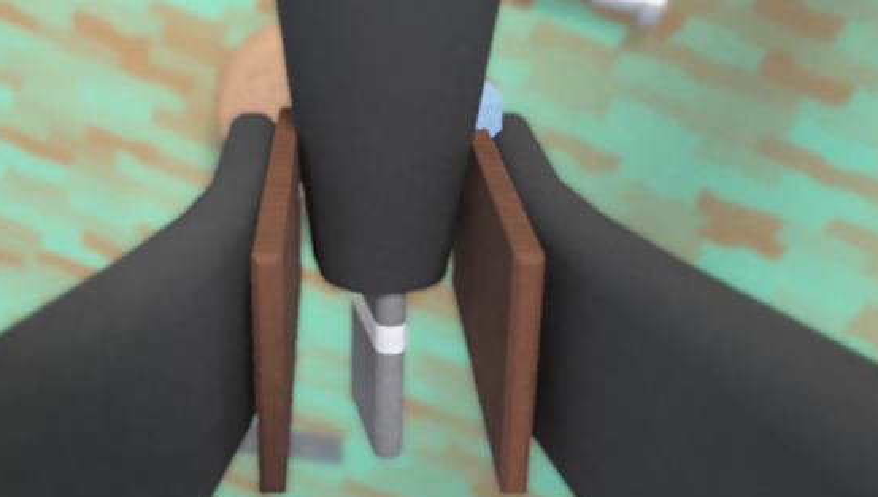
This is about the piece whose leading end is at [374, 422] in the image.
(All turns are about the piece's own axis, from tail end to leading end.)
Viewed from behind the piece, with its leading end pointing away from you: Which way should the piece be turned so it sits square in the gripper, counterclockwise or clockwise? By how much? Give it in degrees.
11° clockwise
